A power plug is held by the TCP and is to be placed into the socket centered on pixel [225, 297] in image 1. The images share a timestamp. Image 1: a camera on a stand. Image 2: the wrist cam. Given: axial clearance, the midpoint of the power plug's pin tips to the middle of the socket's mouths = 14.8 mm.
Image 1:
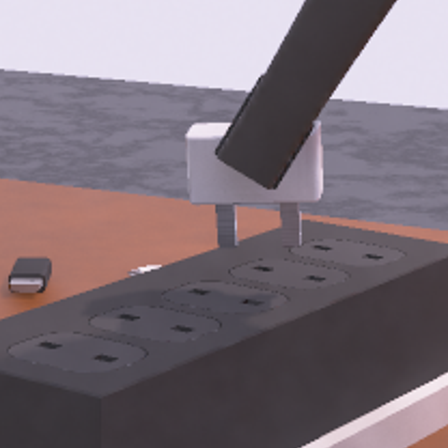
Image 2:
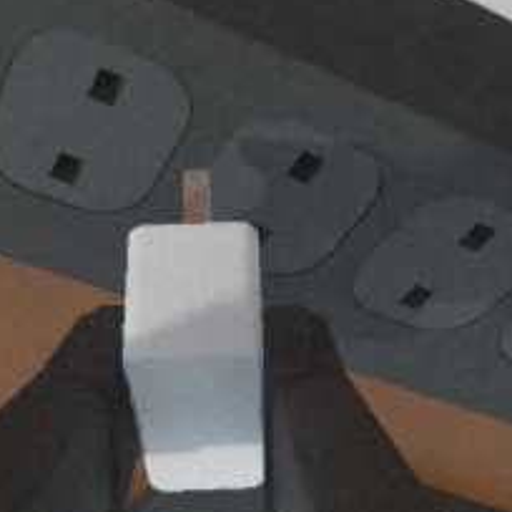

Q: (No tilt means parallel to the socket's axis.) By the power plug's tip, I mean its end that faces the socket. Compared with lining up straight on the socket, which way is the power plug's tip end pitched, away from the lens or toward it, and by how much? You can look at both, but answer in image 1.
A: Away from the lens, 3°
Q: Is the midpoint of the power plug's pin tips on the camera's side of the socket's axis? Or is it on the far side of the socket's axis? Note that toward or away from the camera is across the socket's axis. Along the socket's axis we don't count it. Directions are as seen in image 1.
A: Far side
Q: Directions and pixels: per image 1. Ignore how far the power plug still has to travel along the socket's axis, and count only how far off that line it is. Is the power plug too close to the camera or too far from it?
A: Too far
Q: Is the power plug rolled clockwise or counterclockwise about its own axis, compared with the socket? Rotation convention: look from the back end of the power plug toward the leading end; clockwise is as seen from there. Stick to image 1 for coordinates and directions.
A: Counterclockwise
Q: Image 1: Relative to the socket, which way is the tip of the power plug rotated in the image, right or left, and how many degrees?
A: Right, 5 degrees
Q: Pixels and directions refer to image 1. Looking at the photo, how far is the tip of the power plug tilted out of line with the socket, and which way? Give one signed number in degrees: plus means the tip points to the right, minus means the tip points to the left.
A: 5°
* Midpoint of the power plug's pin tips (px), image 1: (259,246)
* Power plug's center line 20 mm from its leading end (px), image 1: (256,190)
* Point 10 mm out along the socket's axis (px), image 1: (225,268)
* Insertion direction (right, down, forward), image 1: [-0.01, 0.96, 0.29]
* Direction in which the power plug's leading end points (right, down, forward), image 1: [0.07, 0.94, 0.34]
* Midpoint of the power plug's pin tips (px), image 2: (200,222)
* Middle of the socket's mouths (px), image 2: (278,204)
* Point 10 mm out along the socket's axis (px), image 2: (277,241)
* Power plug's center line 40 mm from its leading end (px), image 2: (201,421)
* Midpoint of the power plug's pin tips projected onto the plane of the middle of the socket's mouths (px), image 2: (206,165)
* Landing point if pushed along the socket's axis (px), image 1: (259,288)
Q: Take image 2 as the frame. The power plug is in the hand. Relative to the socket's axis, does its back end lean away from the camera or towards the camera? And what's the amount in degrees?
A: Away, 4°
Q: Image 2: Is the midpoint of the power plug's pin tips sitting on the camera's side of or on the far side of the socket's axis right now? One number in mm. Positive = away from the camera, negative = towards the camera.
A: -9.0
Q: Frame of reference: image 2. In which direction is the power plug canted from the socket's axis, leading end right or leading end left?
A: Left
